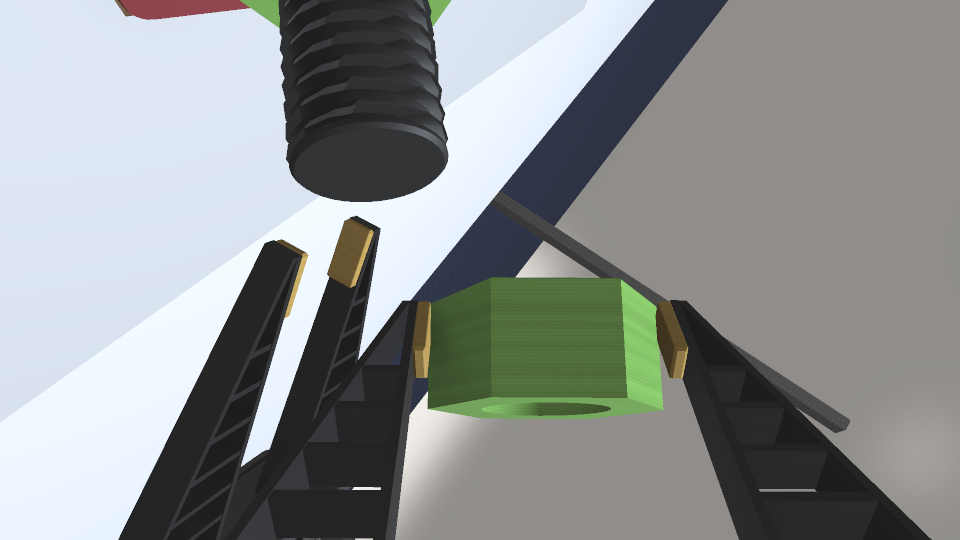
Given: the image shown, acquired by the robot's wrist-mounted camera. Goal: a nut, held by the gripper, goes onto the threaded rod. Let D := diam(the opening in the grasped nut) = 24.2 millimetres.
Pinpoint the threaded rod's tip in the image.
(370, 168)
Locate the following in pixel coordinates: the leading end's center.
(542, 304)
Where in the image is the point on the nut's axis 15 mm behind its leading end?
(544, 380)
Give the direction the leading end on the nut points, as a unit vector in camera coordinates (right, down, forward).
[0.00, -0.96, 0.28]
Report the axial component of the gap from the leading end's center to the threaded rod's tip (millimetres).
11.1
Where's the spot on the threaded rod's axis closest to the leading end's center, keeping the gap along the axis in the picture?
(377, 238)
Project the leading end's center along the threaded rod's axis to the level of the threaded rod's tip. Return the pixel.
(533, 251)
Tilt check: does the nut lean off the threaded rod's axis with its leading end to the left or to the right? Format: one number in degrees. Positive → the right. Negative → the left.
8
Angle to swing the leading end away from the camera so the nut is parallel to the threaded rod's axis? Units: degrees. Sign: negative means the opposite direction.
3
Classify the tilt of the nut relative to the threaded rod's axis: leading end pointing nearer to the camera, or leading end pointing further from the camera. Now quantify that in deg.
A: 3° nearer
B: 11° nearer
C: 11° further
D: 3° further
A
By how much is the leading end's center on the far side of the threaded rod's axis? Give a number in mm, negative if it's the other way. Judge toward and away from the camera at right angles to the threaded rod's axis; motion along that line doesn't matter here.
43.2
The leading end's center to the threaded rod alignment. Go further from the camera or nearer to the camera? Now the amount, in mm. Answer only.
43.2 mm nearer
